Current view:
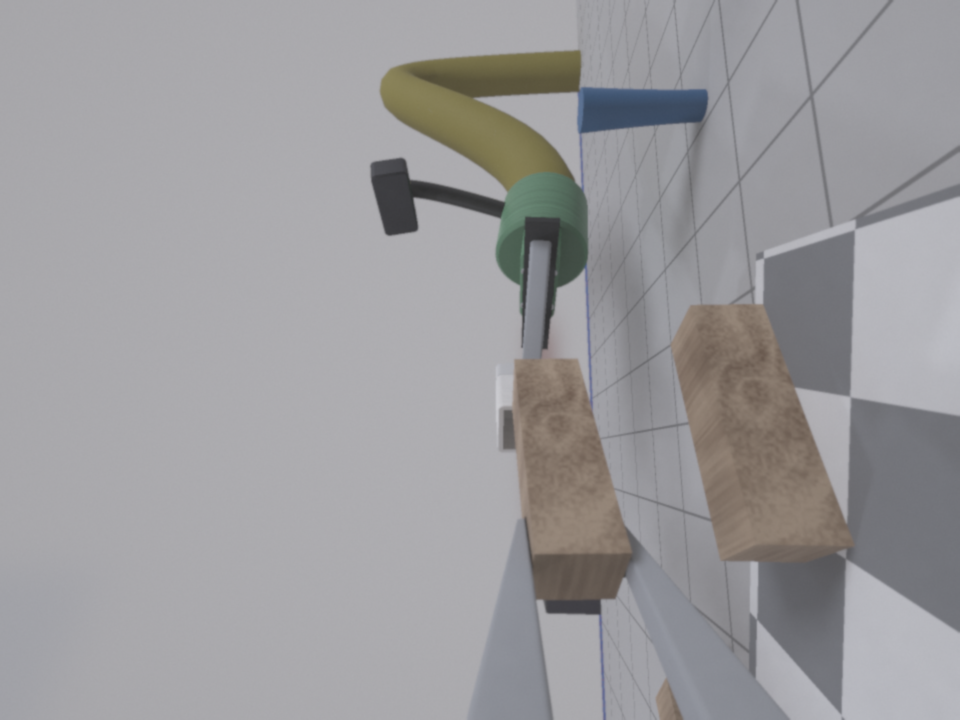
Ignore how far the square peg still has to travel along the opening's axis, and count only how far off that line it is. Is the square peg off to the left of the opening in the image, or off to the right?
It's off to the right.
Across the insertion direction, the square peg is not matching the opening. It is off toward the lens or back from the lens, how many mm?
Toward the lens, 34.8 mm.
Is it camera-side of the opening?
Yes.
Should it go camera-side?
No.
